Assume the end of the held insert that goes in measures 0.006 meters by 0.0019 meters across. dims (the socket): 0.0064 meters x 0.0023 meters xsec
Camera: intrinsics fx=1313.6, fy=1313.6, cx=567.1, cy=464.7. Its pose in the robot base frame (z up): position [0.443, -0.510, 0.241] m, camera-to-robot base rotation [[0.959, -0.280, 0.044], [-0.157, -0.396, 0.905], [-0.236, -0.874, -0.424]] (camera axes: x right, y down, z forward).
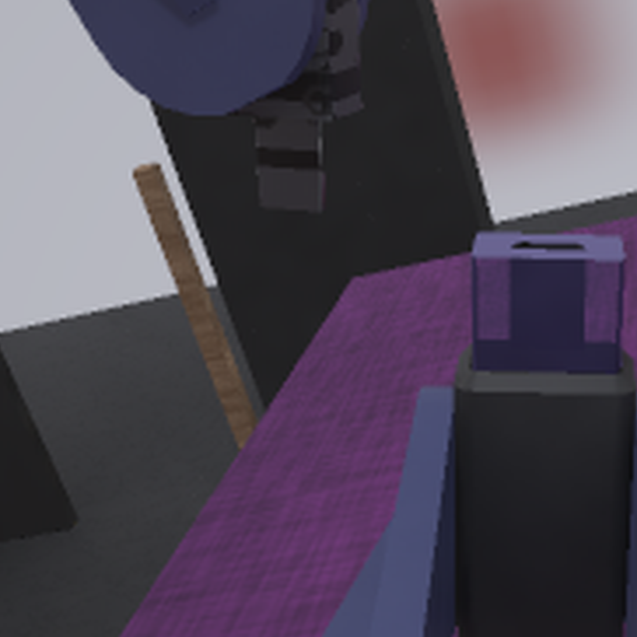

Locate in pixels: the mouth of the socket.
[548, 246]

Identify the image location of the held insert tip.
[295, 207]

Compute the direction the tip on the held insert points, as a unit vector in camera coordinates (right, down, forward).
[-0.03, 0.91, 0.41]

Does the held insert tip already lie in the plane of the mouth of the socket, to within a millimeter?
Yes

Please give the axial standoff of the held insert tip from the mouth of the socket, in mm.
0.2 mm

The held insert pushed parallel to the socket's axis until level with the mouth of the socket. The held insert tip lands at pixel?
[295, 209]

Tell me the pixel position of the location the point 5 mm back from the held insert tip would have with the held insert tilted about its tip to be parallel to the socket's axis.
[292, 151]

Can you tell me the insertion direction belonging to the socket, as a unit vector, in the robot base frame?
[-0.27, 0.00, -0.96]

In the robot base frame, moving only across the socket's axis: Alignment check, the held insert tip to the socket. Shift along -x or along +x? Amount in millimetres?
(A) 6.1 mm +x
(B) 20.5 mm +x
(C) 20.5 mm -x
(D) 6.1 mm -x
B

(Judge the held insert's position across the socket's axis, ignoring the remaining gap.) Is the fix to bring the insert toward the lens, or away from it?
Toward the lens, 13.8 mm.

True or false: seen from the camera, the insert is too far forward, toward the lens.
False

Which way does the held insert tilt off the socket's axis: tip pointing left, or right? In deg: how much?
0°

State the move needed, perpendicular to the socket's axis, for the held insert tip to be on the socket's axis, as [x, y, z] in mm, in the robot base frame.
[20.5, -14.8, -5.6]

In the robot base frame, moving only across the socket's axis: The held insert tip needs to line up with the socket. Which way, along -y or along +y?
-y
